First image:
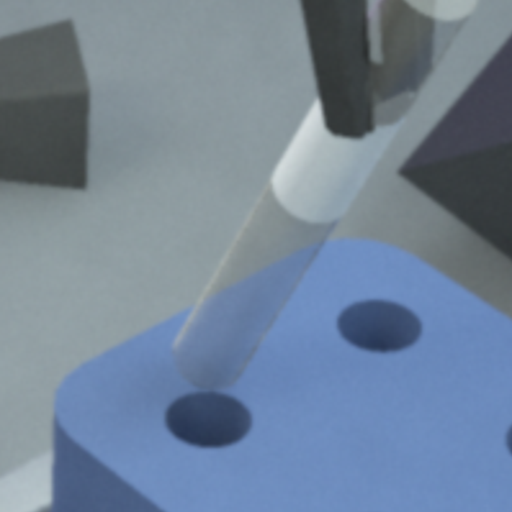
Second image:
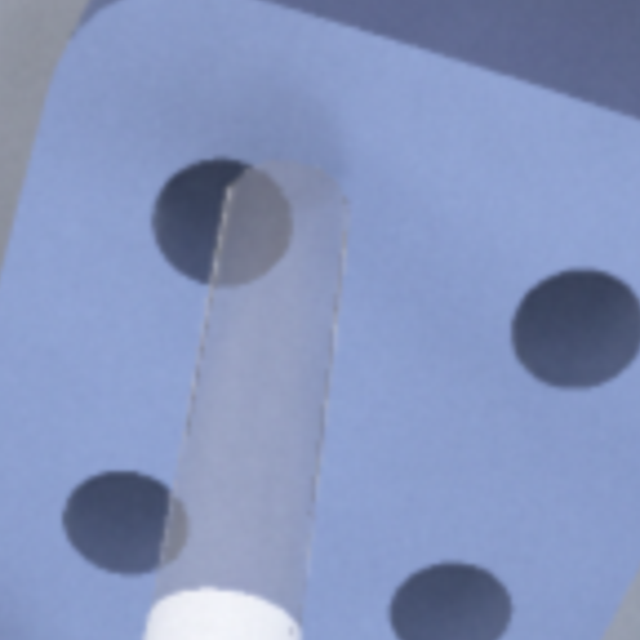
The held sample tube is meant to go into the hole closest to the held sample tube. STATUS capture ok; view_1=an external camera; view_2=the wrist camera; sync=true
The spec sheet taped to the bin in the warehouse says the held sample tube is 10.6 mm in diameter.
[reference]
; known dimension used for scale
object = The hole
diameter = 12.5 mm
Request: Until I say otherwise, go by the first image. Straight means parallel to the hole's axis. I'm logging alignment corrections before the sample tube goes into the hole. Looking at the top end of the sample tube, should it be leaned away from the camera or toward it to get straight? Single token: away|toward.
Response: away
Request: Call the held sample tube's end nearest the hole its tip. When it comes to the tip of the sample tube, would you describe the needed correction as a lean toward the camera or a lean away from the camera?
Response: Toward
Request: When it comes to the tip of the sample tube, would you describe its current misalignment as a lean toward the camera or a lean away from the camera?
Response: Away
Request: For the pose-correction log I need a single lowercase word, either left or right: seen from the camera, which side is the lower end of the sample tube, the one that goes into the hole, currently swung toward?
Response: left
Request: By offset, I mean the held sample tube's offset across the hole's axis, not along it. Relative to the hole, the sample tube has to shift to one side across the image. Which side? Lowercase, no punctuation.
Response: right
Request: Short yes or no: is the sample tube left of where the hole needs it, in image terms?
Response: Yes
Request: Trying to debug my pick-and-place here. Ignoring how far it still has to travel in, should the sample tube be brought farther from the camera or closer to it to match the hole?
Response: Closer
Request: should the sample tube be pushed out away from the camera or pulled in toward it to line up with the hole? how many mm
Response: pulled in toward the camera, 7.4 mm
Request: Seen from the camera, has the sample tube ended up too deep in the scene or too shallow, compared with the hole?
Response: Too deep
